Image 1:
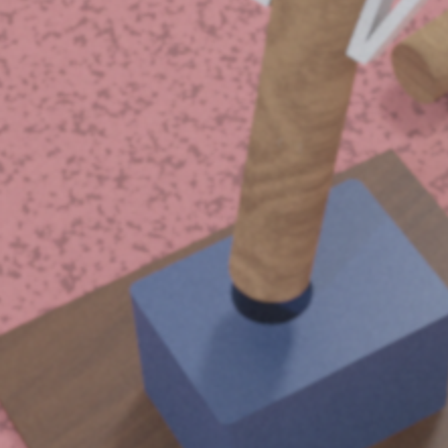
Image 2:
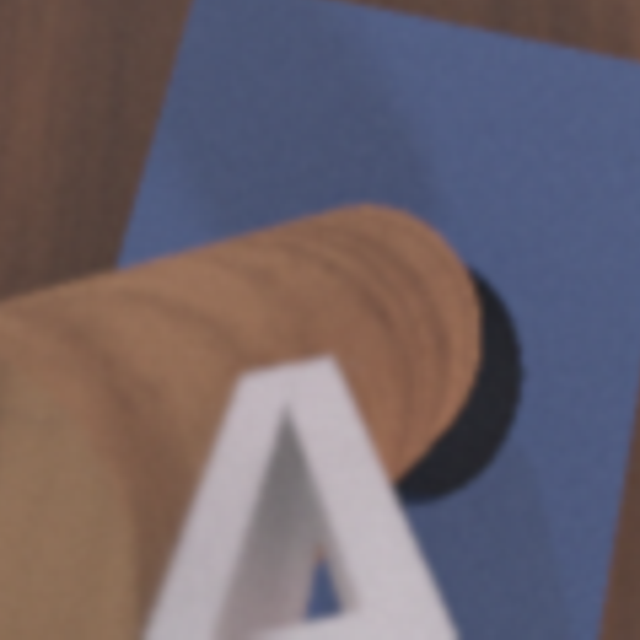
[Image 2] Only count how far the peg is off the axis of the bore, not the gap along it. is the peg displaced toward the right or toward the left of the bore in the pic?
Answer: toward the left
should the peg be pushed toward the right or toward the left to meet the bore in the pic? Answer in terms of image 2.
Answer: toward the right
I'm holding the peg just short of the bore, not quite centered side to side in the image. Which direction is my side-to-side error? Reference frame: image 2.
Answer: Leftward.
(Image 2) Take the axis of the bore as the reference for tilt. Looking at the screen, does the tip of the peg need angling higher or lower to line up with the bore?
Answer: Lower
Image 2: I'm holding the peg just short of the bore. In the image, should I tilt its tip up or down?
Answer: Down
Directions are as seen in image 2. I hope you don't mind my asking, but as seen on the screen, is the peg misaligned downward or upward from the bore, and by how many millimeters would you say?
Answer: Upward, 2.6 mm
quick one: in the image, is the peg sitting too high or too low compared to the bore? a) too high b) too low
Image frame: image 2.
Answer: a
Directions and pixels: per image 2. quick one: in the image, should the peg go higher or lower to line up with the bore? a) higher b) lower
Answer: b
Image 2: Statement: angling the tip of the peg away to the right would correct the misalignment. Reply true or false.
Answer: false
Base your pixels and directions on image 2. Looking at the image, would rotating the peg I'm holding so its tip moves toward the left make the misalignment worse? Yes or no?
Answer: No
